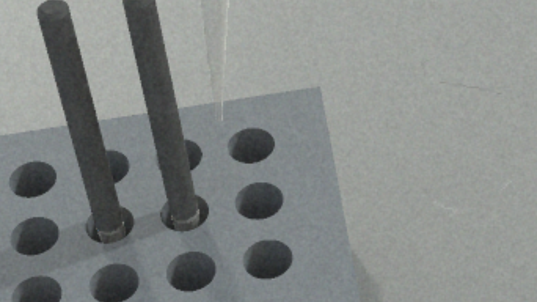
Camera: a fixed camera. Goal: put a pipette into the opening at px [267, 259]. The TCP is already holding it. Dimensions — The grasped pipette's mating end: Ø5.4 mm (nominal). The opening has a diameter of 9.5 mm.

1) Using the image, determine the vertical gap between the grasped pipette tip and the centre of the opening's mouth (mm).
32.8 mm
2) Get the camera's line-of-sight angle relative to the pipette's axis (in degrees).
39.8 degrees
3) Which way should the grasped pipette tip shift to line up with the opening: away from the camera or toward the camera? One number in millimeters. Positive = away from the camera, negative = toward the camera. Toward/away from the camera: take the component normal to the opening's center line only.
-6.9
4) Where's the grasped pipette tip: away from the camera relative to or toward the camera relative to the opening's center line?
Away
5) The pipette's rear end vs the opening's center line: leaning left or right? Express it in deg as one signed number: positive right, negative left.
+5.3
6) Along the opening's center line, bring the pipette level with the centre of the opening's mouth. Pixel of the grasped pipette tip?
(239, 235)
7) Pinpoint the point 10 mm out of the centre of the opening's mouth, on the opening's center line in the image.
(262, 225)
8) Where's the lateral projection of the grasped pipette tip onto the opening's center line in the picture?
(248, 144)
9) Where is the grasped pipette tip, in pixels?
(218, 120)
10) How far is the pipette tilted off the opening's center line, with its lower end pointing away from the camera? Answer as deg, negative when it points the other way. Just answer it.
+3.5
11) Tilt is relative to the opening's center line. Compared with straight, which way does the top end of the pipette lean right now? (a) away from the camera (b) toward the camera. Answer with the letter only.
b
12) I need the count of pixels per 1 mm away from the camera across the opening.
4.2
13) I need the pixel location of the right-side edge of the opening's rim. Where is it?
(292, 254)
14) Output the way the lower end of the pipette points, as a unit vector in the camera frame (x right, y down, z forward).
[-0.03, 0.64, 0.77]
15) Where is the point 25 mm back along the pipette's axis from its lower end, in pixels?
(215, 23)
